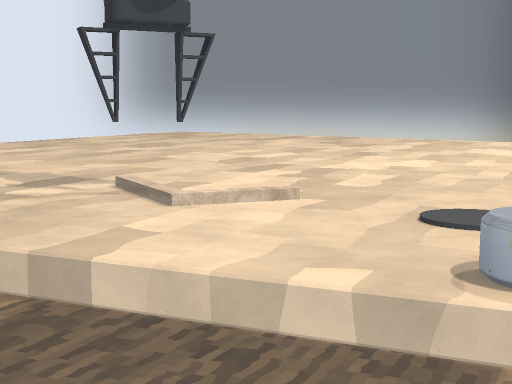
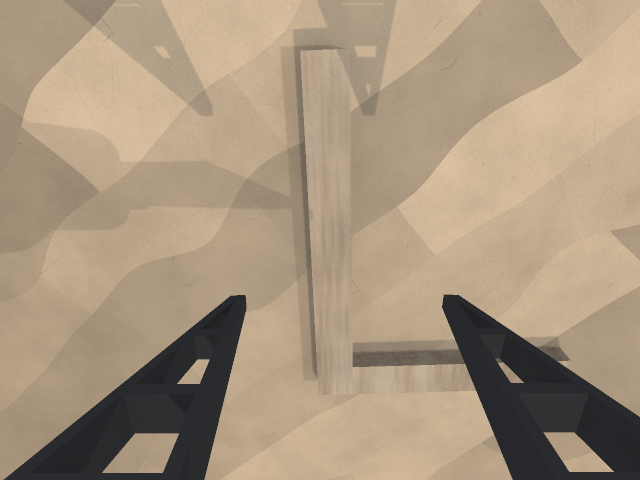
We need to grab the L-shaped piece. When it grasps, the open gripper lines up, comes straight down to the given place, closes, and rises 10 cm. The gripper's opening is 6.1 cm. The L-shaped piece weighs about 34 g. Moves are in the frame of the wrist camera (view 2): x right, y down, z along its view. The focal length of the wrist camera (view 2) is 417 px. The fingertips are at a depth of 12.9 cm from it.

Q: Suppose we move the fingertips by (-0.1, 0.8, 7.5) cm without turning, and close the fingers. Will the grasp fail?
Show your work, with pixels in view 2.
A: Open fingertips: (272, 295) and (396, 294)
Their height above the table: 0.6 cm
Way in: clear.
The fingers overlap it by 0.5 cm from their tips.
Width at the pads: 1.7 cm
Once gripped, the pads press on it head-on.
Weight: about 34 g
Center of mass: (385, 301), 2.7 cm horizontally from the middle of where it's gripped
The pads can hold that.
Answer: No

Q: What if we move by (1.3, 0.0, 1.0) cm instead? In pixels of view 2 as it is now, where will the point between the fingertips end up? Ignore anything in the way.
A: (382, 296)

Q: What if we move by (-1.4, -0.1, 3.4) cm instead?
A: (303, 285)

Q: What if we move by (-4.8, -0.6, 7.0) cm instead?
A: (235, 266)
